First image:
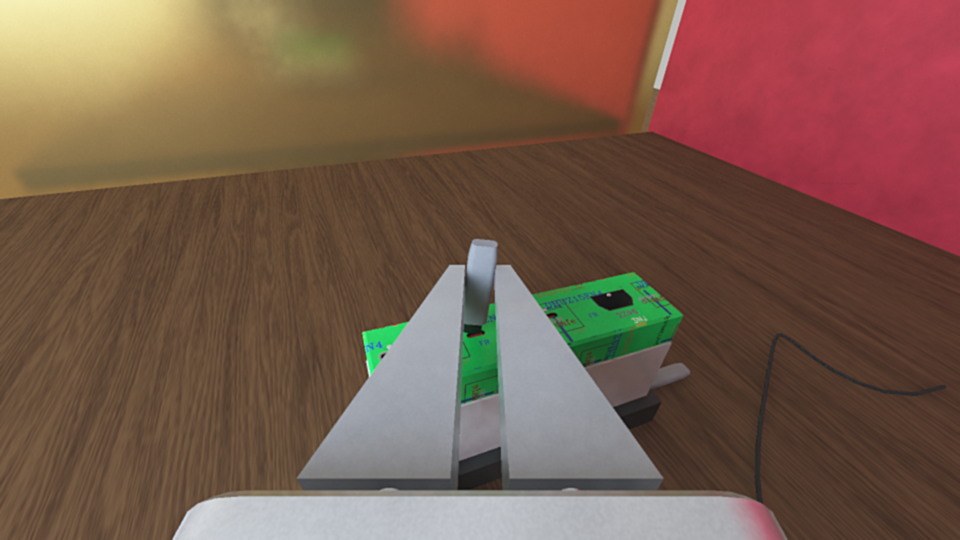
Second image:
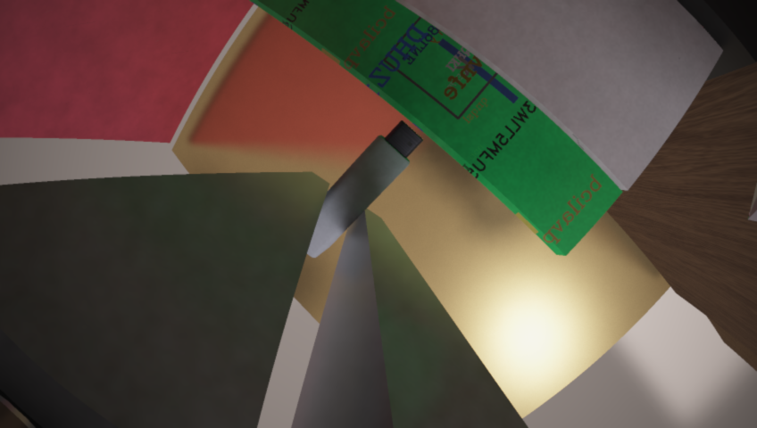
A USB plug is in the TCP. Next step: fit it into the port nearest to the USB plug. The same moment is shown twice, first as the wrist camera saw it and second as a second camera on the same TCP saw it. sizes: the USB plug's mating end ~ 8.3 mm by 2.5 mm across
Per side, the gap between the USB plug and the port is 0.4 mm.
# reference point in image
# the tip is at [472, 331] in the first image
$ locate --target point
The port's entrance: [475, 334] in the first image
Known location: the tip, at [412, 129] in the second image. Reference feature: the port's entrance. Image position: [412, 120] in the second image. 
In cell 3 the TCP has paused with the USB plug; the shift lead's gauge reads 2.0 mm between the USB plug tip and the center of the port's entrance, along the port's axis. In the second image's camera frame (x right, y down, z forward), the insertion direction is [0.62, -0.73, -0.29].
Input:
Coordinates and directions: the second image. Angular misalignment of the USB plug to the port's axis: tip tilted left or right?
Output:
Right

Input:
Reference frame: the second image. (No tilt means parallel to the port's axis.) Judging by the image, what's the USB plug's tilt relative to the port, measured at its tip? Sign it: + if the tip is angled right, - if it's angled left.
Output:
4°

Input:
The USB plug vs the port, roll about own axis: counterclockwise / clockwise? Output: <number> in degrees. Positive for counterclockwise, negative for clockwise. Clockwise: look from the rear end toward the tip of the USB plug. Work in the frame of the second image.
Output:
-21

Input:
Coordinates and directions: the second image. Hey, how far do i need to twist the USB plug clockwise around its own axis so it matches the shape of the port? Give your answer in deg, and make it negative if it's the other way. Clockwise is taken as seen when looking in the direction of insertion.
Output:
-21

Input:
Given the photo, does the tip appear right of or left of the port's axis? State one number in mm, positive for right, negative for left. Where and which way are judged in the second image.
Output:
2

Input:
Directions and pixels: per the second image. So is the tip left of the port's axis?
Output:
No

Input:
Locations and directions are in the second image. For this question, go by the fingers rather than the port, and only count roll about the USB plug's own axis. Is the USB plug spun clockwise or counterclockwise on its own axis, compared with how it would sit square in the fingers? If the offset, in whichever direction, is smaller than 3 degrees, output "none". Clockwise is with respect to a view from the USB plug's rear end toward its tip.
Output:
none
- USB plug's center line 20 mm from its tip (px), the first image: [476, 298]
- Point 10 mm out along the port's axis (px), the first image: [476, 318]
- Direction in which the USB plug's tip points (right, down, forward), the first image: [-0.12, 0.81, 0.58]
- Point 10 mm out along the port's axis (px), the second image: [389, 147]
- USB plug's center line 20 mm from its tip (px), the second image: [363, 181]
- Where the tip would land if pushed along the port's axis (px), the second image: [417, 124]
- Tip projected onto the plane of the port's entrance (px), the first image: [471, 334]

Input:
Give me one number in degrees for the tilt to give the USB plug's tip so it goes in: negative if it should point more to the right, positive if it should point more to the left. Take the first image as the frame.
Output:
-4°

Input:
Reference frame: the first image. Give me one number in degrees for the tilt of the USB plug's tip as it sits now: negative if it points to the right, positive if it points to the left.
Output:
+4°

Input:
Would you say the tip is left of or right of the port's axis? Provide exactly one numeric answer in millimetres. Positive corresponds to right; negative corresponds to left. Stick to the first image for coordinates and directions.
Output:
-2

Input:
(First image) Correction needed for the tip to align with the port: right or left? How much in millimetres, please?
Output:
2 mm right
